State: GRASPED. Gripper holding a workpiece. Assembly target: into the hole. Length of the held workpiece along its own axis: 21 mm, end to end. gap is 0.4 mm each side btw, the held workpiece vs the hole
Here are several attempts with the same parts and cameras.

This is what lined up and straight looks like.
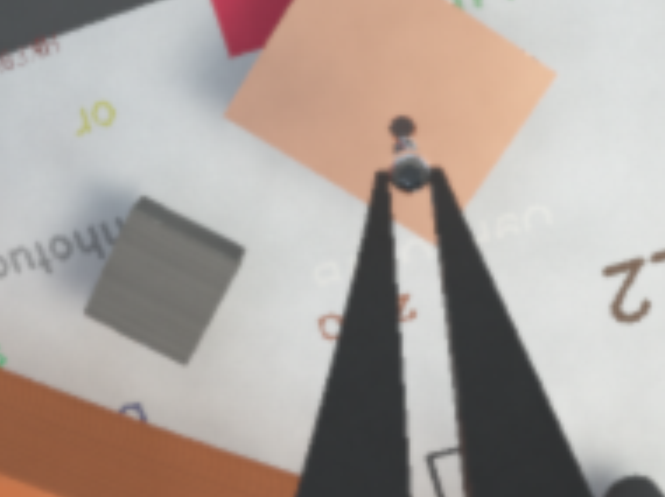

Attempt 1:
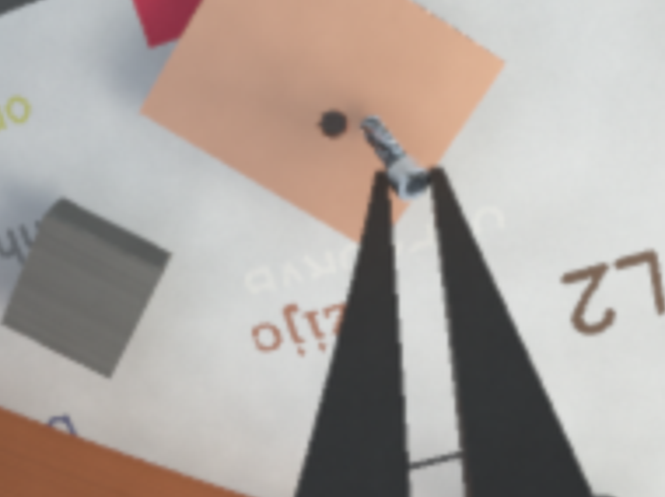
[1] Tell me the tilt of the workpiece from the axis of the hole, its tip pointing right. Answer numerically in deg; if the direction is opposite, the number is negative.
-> -24.2
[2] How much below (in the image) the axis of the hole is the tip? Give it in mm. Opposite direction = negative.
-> -0.8
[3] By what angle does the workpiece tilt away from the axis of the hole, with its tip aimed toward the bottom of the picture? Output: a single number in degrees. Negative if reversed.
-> -21.2
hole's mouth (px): (332, 124)

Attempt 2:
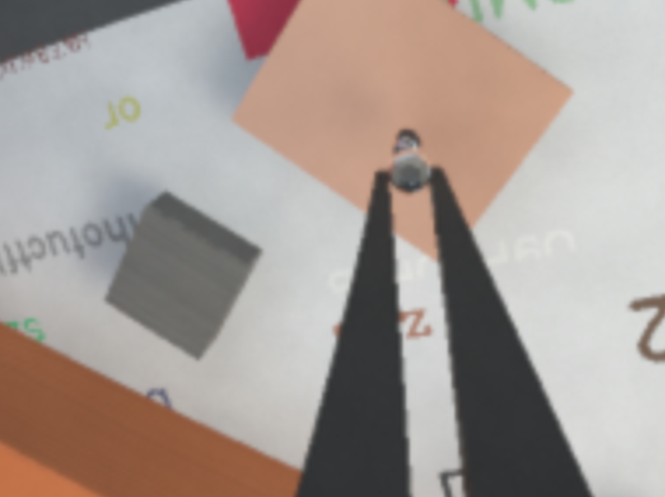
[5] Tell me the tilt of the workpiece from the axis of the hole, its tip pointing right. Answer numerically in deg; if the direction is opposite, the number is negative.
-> -12.6
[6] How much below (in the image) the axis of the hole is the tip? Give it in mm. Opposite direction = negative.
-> -1.4
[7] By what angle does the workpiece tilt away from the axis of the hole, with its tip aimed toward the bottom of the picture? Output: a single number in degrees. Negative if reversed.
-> 2.3
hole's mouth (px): (406, 142)

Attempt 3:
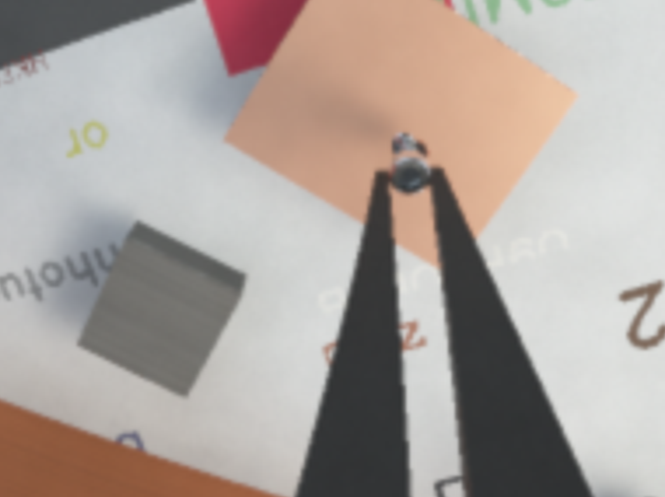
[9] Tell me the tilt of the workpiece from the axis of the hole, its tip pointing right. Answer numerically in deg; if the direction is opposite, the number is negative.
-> -0.1
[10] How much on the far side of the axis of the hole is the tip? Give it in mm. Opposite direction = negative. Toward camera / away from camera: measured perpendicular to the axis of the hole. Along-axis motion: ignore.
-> -3.9
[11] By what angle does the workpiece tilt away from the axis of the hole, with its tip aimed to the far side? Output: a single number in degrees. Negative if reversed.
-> -2.1
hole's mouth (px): (413, 153)

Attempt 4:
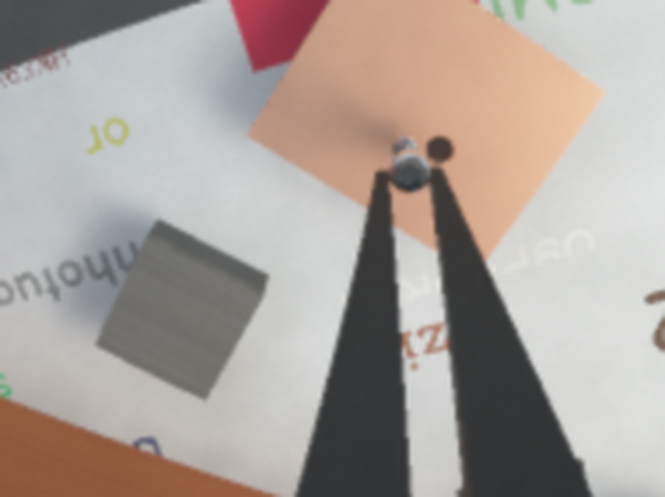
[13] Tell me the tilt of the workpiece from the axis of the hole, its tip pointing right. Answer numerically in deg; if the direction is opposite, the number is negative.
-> 0.0
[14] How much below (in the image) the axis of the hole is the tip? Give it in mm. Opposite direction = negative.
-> -0.9
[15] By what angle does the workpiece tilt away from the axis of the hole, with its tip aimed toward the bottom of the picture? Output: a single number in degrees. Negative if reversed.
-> 0.0
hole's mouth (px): (439, 149)
